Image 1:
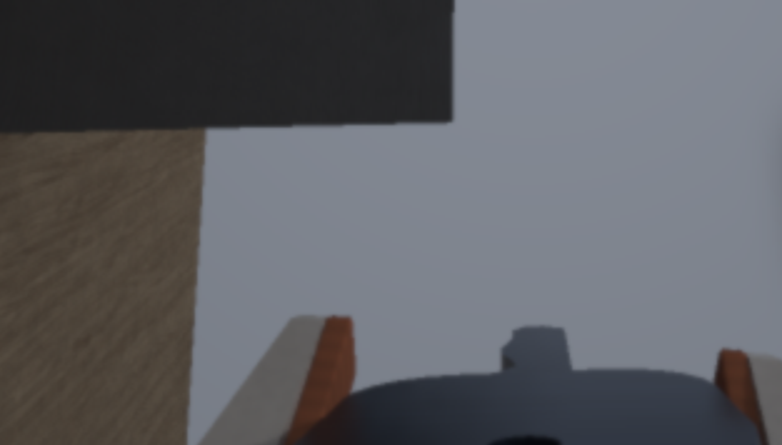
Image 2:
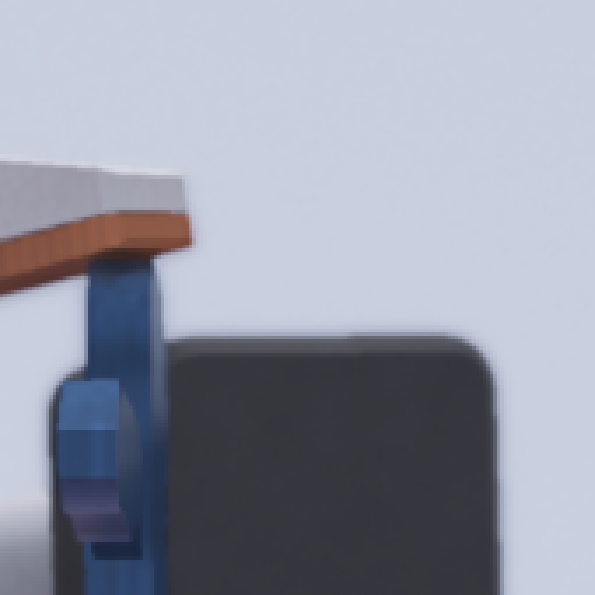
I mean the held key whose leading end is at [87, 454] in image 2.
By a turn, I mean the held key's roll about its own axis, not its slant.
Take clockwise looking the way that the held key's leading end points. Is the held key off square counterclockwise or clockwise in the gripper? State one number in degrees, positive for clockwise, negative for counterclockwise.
-6
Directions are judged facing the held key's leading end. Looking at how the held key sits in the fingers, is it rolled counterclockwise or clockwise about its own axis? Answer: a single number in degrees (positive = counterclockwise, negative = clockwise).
-6
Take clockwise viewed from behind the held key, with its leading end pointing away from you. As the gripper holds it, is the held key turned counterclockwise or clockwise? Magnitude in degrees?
counterclockwise, 6 degrees
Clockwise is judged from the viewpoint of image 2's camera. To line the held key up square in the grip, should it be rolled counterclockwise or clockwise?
counterclockwise
